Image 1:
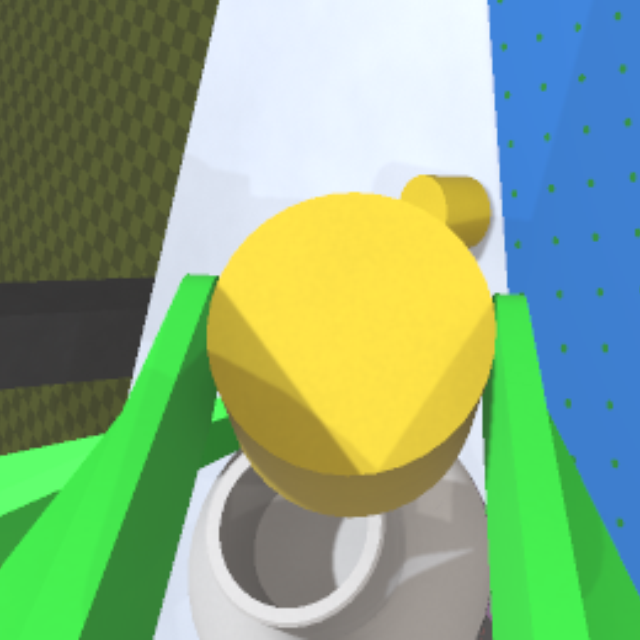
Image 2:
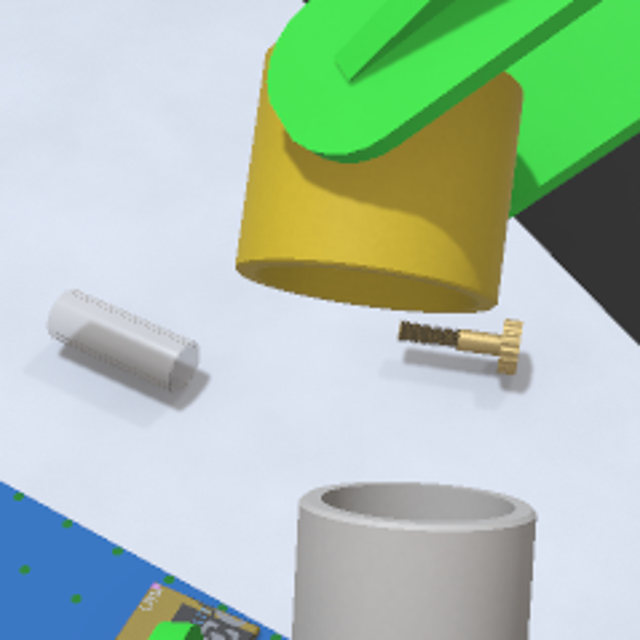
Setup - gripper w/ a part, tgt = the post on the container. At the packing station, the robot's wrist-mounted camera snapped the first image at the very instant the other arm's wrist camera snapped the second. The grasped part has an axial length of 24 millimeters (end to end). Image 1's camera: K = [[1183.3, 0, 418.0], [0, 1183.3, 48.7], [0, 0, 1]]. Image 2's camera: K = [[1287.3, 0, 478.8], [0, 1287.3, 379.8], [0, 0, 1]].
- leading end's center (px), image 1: (353, 387)
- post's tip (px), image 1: (293, 524)
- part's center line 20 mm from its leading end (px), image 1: (352, 336)
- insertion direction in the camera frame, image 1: [0.14, 0.51, 0.85]
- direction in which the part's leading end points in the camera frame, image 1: [-0.04, 0.51, 0.86]
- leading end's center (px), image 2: (367, 290)
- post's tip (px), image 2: (418, 501)
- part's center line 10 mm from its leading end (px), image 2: (379, 200)
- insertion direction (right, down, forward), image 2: [-0.06, 0.99, 0.08]
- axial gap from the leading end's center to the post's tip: 20.4 mm
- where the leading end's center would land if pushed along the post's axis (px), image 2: (356, 474)
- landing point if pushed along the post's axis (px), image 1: (382, 428)

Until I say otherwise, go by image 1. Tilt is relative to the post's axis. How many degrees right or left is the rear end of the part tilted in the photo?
10° right.

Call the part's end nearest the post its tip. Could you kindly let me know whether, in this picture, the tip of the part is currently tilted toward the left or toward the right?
The tip is tilted toward the left.

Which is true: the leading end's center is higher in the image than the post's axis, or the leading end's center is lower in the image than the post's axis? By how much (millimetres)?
higher, 11.6 mm

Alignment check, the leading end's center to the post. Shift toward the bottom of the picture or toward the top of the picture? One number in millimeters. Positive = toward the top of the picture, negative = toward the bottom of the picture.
-11.6

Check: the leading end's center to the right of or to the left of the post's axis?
right

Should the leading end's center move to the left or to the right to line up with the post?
left
